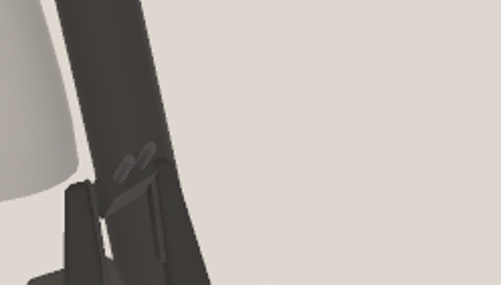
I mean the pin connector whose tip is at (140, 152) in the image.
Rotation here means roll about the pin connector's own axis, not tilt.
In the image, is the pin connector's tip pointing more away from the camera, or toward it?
toward

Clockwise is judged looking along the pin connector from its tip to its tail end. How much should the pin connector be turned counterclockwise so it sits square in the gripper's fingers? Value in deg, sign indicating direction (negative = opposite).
-15

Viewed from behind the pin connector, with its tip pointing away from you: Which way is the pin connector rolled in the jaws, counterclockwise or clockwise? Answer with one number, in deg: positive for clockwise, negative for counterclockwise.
15
